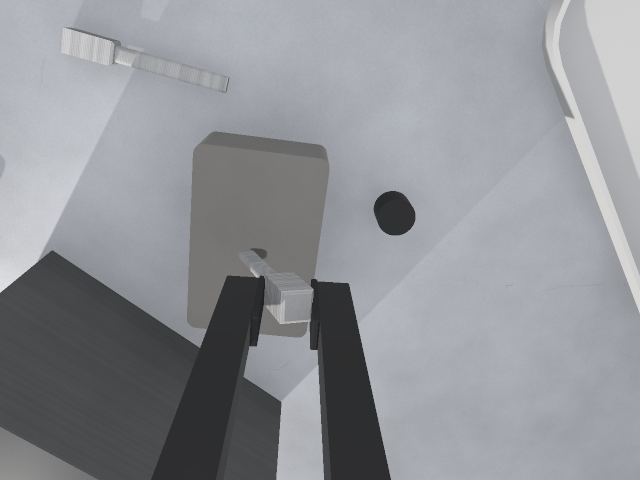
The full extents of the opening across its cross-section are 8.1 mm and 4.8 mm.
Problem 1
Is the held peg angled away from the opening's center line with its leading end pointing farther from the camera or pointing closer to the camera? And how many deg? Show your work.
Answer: Leading end at [246, 254]
50 mm back along its center line: [279, 288]
If it were straight, that would be at [228, 316]
The difference has a component of 33.4 px closer to the camera
At about 2.7 px/mm, that's 33.4 / 2.7 = 12.4 mm
Its back end leans asin(12.4 / 50) = 14° that way, so its leading end points farther from the camera
Answer: farther, 14°
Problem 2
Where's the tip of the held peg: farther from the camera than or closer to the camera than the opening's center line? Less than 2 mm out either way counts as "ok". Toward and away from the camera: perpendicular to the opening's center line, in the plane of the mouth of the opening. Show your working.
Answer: Leading end at [246, 254], opening at [257, 254]
Gap along the axis ≈ 10.3 mm
Pushed straight in, it lands at [249, 244]
Its miss has a component of 6.9 px closer to the camera
Scale that way ≈ 2.07 px/mm
Offset = 6.9 / 2.07 = 3.3 mm
Answer: closer
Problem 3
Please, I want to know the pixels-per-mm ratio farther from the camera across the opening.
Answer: 2.1
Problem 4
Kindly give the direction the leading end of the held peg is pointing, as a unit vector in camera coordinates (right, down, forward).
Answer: [-0.36, -0.19, 0.91]
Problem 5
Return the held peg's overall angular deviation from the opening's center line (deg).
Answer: 22°
